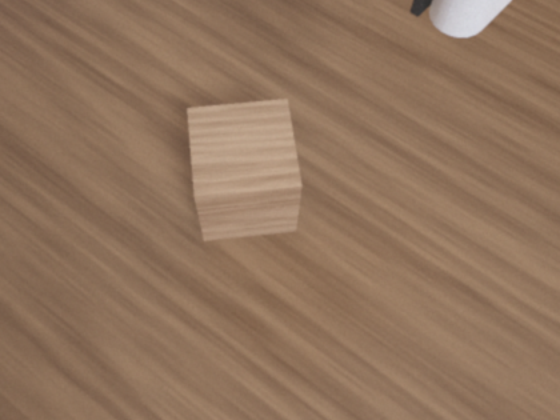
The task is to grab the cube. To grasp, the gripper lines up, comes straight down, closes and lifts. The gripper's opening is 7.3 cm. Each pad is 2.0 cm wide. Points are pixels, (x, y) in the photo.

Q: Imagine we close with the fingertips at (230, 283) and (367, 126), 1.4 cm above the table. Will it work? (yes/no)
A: no
